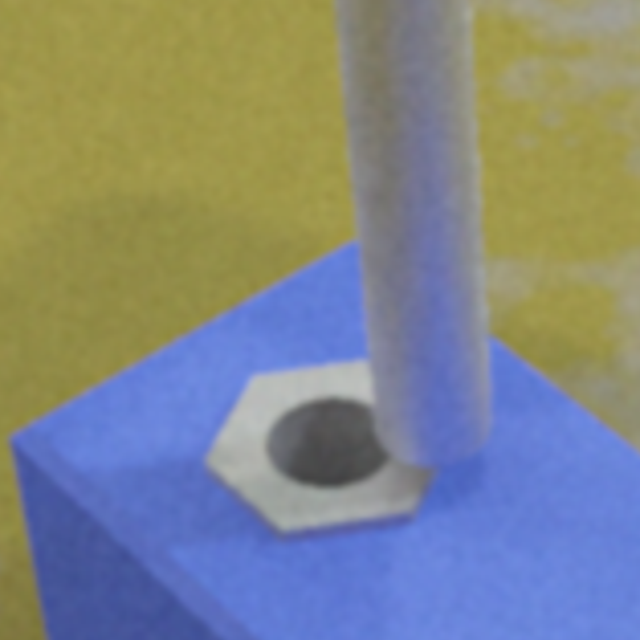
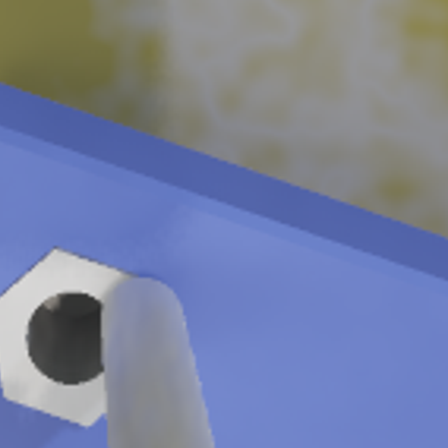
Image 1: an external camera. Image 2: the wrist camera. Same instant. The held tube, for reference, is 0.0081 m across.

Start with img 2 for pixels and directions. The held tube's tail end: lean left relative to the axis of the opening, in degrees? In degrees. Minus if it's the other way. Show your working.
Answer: Tip at [142, 318]
20 mm back along its center line: [153, 398]
If it were straight, that would be at [152, 388]
The difference has a component of 0.7 px right
At about 11.94 px/mm, that's 0.7 / 11.94 = 0.1 mm
Its tail end leans asin(0.1 / 20) = 0° that way
Answer: 0
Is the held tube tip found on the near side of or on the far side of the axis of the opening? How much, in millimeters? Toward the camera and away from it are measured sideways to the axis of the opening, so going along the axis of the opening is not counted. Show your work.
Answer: Img 2: tip at [142, 318], opening at [71, 337]
Img 1: tip at [433, 423], opening at [330, 442]
Let g be the gap along the axis, d the offset away from img 2's camera, and s the offset to the right in img 2
s ≈ 7.1 mm
In img 2 it looks -1.9 mm out along the axis: 0.29 g + 0.95 d - 0.08 s = -1.9
In img 1 it looks 0.7 mm out along the axis: 0.71 g - 0.6 d - 0.38 s = 0.7
Solving: g = 2.9 mm, d = -2.3 mm
Answer: 2.3 mm to the near side
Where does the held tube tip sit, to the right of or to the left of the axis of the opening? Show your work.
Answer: Tip at [142, 318], opening at [71, 337]
Gap along the axis ≈ 2.9 mm
Pushed straight in, it lands at [140, 310]
Its miss has a component of 70.6 px right
Scale that way ≈ 10.0 px/mm
Offset = 70.6 / 10.0 = 7.1 mm
Answer: right
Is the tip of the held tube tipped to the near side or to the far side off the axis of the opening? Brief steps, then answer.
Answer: If it were straight, the held tube would be seen about 16° from end-on
It's seen about 19° from end-on
Its tail end leans 19 - 16 = 3° to the far side, so its tip points to the near side
Answer: near side
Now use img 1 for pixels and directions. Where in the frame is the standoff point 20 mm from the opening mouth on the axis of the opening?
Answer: [312, 226]
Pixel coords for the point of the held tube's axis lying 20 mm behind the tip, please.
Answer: [417, 210]
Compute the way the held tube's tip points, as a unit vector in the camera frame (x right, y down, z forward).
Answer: [0.07, 0.67, 0.74]
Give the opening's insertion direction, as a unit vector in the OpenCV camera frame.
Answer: [0.05, 0.70, 0.71]
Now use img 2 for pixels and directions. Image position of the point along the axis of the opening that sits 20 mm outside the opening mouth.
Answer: [70, 409]
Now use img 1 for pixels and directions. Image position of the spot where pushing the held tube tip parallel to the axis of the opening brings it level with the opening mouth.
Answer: [435, 452]
